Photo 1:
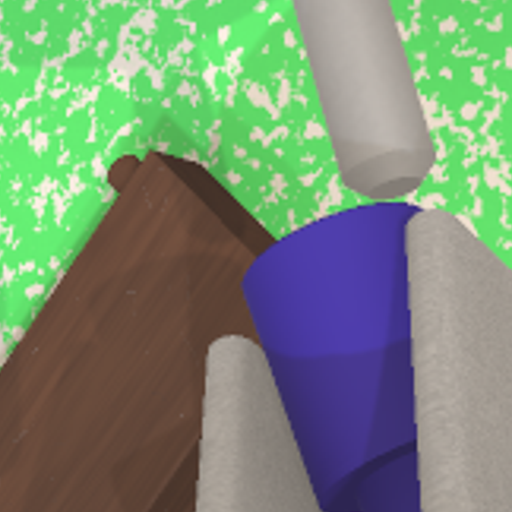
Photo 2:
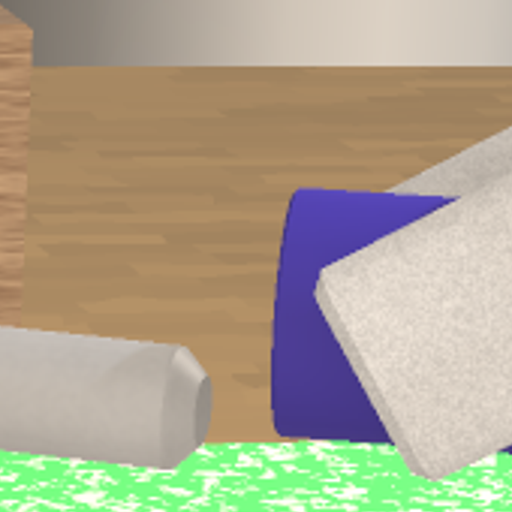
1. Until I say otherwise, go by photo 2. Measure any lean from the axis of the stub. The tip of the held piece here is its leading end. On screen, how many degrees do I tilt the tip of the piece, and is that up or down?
2°, up

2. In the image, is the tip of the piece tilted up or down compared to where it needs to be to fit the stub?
down

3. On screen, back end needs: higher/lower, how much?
Lower, 2°

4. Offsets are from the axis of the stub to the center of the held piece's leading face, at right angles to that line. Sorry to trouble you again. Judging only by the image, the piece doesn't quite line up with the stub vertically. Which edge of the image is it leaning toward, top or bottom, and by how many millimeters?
Top, 7.6 mm

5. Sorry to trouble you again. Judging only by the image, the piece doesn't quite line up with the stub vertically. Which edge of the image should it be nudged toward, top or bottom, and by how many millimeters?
Bottom, 7.6 mm

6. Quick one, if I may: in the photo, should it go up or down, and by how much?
Down, 7.6 mm

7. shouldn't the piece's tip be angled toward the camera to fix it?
no

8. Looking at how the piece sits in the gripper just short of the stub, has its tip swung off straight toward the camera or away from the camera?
Its tip has swung 7° toward the camera.

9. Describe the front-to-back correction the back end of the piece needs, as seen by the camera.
Leaning toward the camera

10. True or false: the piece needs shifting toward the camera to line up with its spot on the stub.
False

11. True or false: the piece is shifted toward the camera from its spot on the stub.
True
